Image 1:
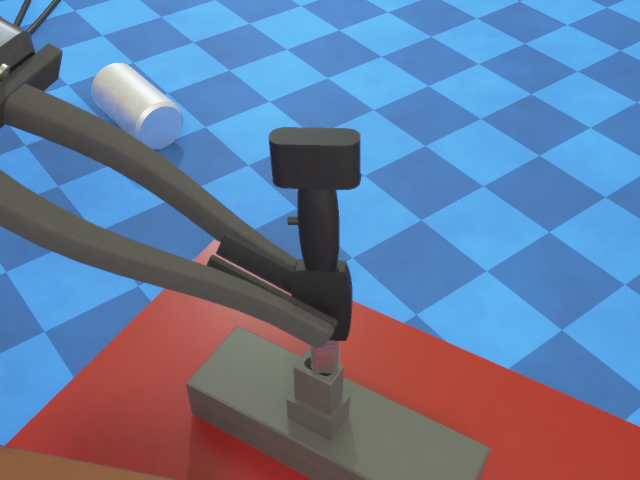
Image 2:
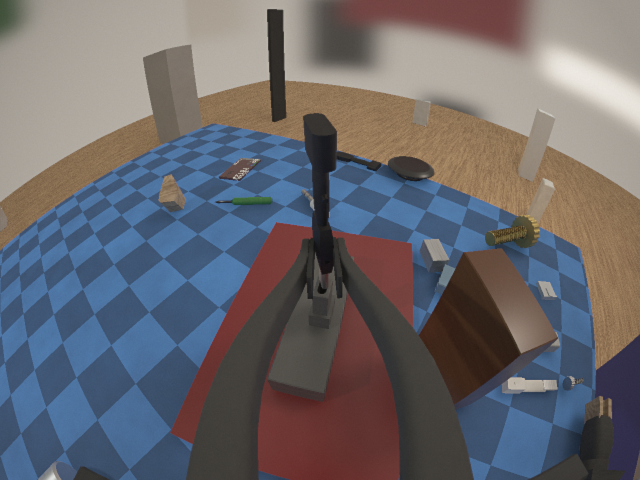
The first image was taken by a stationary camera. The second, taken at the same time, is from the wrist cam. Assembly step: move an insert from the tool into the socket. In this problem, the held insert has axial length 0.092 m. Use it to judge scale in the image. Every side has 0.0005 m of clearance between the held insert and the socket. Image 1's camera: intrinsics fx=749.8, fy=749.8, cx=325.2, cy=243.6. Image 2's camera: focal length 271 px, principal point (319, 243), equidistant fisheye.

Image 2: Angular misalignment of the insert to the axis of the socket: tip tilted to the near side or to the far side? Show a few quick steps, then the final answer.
Tip at (323, 282)
50 mm back along its center line: (321, 214)
If it were straight, that would be at (326, 210)
The difference has a component of 4.0 px to the near side
At about 1.32 px/mm, that's 4.0 / 1.32 = 3.0 mm
Its top leans asin(3.0 / 50) = 3° that way, so its tip points to the far side
Final answer: Far side
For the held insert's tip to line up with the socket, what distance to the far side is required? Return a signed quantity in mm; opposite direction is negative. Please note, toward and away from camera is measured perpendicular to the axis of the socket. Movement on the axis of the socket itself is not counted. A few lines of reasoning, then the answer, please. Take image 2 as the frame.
Image 2: tip at (323, 282), socket at (322, 286)
Image 1: tip at (325, 368), socket at (318, 366)
Let g be the gap along the axis, d the offset away from image 2's camera, and s the offset to the right in image 2
s ≈ 0.5 mm
In image 2 it looks 2.4 mm out along the axis: 0.63 g + 0.78 d = 2.4
In image 1 it looks -0.8 mm out along the axis: 0.6 g - 0.26 d - 0.75 s = -0.8
Solving: g = 0.5 mm, d = 2.7 mm
Final answer: -2.7
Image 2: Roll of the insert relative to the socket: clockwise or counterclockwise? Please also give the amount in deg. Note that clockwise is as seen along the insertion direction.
Counterclockwise, 25 deg
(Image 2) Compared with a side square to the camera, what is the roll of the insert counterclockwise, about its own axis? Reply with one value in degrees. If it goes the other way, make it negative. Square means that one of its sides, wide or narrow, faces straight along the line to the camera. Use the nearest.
12
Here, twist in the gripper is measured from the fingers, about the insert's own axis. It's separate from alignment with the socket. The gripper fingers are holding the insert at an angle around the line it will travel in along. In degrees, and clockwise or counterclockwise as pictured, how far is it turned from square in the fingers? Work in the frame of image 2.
12 degrees, counterclockwise
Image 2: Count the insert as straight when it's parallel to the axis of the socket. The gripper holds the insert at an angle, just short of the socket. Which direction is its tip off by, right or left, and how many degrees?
Right, 2 degrees
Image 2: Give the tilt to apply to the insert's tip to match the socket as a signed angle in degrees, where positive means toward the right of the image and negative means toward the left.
-2°
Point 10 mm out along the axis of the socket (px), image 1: (318, 347)
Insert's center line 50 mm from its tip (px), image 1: (320, 257)
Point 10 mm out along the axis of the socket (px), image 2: (323, 275)
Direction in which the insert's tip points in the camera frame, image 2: [0.03, 0.70, 0.71]
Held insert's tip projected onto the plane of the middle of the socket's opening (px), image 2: (323, 283)
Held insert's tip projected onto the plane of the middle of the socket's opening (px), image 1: (325, 369)
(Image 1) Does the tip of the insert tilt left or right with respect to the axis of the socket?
Right
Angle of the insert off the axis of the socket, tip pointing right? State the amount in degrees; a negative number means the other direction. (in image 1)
3
